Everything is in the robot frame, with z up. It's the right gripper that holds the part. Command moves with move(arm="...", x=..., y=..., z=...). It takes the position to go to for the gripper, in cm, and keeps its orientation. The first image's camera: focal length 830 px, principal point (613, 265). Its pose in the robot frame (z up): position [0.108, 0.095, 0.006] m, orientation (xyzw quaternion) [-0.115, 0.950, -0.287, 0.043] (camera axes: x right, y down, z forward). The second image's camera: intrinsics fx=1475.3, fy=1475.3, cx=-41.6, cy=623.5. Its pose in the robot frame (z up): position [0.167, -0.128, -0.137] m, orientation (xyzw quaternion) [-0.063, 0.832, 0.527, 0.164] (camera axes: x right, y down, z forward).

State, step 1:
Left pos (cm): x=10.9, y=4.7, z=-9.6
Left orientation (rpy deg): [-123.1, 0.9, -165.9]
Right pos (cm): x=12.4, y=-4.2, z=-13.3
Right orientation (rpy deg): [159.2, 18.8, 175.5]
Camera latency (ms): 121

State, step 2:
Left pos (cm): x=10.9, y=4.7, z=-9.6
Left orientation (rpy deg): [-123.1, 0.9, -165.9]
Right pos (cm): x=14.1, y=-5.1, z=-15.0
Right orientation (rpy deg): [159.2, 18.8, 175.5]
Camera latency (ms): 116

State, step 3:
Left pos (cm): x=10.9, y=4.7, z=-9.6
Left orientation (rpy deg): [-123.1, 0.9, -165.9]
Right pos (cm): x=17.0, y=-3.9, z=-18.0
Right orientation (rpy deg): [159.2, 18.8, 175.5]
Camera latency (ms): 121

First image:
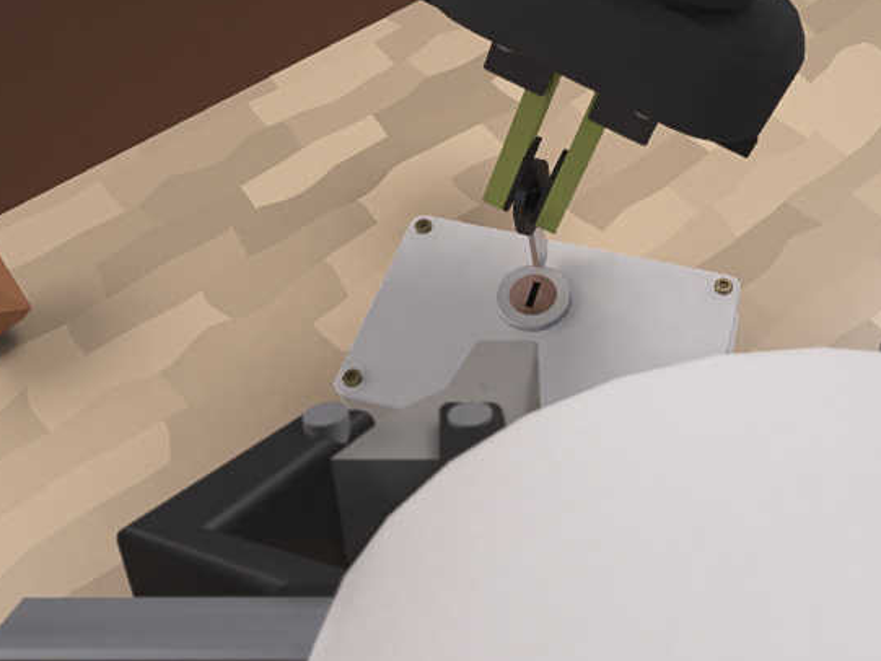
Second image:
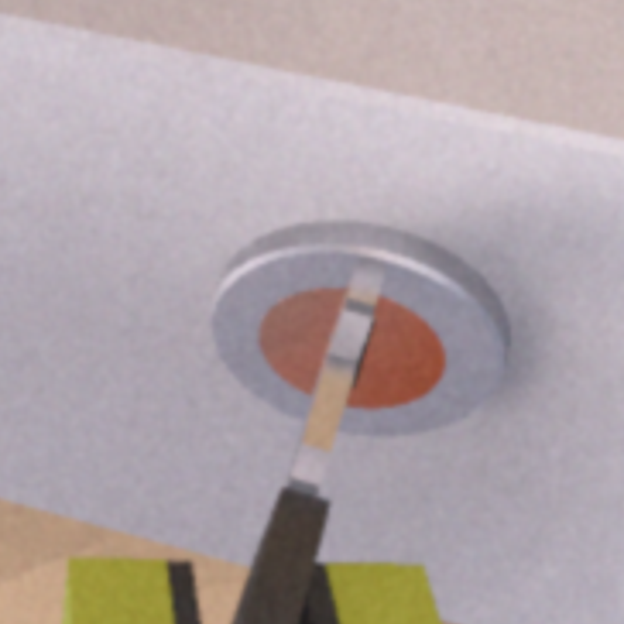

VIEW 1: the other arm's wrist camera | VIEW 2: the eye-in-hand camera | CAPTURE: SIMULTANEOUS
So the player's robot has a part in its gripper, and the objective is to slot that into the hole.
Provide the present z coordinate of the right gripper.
-18.0

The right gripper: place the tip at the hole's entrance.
move(arm="right", x=17.0, y=-2.7, z=-18.2)

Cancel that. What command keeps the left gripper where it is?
move(arm="left", x=10.9, y=4.7, z=-9.6)
